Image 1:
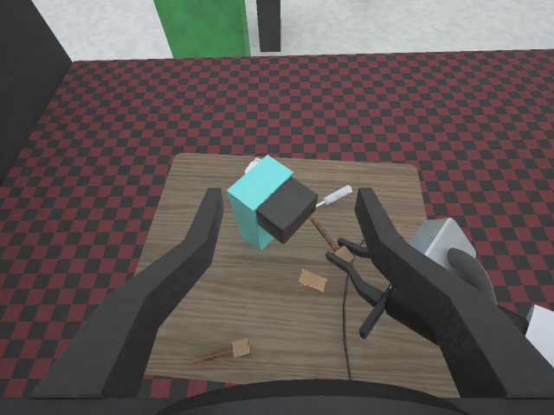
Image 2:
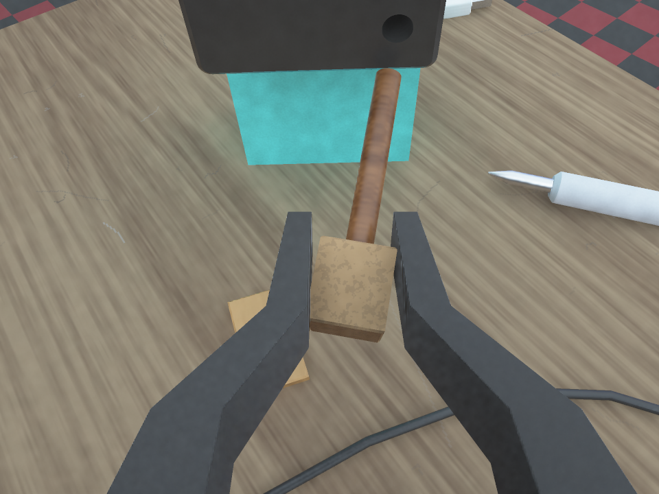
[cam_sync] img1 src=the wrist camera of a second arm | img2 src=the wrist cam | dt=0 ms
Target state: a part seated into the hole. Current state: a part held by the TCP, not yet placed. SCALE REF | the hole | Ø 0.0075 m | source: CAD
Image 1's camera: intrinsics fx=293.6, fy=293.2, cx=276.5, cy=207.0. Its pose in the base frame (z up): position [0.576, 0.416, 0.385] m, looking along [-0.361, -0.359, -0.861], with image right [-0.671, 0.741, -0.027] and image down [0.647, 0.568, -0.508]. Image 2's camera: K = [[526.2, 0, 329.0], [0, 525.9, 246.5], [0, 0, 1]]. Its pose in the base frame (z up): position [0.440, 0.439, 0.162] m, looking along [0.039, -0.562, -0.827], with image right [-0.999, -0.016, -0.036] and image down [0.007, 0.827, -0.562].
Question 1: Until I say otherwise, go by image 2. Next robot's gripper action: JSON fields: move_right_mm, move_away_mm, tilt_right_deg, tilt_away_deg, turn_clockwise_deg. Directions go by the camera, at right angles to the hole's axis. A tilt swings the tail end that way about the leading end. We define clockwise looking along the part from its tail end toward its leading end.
{"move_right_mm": 3.4, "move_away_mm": -10.3, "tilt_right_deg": 13, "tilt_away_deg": -15, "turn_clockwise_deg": 0}
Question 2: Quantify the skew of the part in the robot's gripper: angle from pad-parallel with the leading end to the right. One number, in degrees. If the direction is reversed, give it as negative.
10
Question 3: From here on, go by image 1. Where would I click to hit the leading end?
[312, 218]
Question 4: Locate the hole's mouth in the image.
[311, 211]
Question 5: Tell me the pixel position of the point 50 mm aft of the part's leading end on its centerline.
[338, 252]
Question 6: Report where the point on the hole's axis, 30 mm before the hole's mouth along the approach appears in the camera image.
[332, 225]
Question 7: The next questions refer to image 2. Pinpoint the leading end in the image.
[388, 76]
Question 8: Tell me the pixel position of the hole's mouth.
[397, 28]
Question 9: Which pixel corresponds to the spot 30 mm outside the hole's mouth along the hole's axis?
[408, 115]
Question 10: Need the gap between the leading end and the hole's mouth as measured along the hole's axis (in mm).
3.6 mm
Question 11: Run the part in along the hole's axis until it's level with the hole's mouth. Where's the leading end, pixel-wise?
[387, 67]
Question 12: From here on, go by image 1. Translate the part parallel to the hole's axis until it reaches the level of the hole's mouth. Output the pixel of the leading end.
[309, 216]
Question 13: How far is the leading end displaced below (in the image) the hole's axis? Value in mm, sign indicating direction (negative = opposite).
6.3
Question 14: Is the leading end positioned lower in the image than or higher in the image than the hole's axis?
lower
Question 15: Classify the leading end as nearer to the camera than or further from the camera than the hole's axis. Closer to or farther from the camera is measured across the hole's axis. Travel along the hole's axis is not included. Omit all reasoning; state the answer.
further
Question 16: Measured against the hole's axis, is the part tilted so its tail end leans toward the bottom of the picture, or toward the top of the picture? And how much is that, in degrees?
down, 17 degrees
